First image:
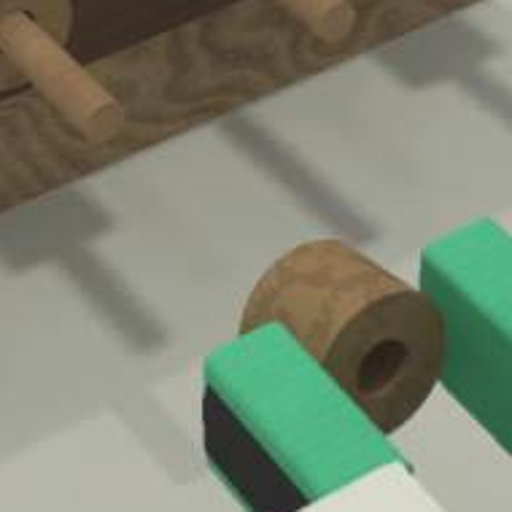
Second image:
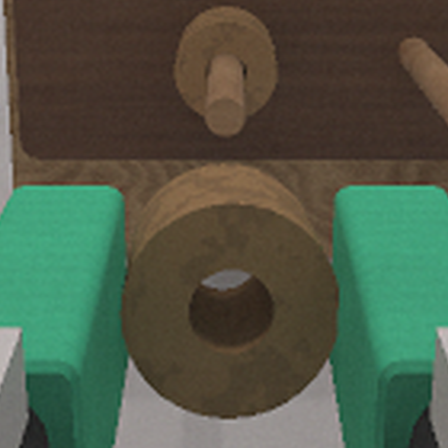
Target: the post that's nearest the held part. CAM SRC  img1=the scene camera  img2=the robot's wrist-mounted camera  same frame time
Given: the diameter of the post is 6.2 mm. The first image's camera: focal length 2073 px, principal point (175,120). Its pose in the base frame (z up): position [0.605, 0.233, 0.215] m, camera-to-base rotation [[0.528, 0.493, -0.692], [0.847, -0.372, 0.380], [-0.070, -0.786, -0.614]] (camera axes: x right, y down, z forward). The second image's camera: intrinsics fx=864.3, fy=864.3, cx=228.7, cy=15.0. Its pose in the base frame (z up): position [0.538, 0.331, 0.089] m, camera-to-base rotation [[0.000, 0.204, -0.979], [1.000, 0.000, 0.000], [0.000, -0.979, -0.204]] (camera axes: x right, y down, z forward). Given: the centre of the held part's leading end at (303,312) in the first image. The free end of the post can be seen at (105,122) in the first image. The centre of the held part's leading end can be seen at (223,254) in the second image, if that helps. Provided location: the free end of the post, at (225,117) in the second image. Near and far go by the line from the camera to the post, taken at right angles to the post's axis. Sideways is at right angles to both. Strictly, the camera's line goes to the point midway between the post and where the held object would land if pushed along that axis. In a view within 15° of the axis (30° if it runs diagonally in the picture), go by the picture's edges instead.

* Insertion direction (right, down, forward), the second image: [0.00, -0.20, 0.98]
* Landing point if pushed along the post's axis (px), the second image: (225,113)
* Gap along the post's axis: 46.0 mm
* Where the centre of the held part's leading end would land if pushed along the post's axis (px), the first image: (105,119)
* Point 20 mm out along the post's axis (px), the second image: (224,165)
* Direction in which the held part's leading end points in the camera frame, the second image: [-0.05, -0.06, 1.00]
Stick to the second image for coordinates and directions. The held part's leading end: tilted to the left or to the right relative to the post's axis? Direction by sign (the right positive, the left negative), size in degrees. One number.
-3
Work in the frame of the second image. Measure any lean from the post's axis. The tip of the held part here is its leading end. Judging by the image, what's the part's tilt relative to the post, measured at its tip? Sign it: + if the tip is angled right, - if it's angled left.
-3°
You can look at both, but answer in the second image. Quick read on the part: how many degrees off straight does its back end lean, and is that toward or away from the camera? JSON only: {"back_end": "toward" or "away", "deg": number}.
{"back_end": "toward", "deg": 8}
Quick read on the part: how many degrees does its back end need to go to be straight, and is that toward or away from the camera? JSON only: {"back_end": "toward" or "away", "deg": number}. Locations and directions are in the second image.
{"back_end": "away", "deg": 8}
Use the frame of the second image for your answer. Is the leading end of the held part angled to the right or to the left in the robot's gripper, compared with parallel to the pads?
Left
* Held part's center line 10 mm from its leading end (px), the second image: (228,291)
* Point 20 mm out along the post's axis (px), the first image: (185,201)
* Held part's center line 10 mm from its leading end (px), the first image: (356,350)
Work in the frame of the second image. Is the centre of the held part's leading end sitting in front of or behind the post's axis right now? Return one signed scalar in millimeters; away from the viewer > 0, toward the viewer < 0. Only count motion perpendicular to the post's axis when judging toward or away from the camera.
-0.5
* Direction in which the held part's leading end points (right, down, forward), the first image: [-0.56, -0.36, 0.75]
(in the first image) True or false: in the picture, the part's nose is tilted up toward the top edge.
False
